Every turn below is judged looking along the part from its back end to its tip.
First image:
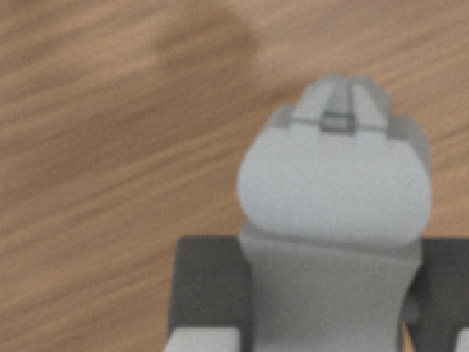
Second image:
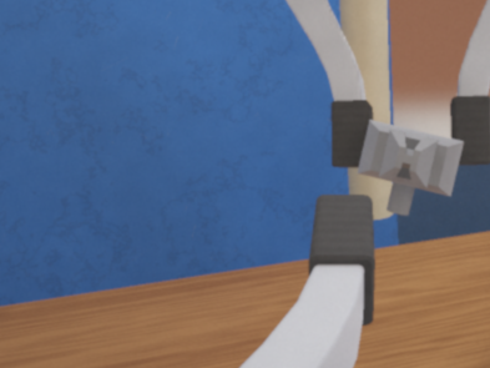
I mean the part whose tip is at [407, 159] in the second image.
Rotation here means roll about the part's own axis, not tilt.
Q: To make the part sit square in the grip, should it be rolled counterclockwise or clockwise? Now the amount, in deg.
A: 15° clockwise
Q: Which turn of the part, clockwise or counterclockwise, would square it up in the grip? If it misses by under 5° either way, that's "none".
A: clockwise
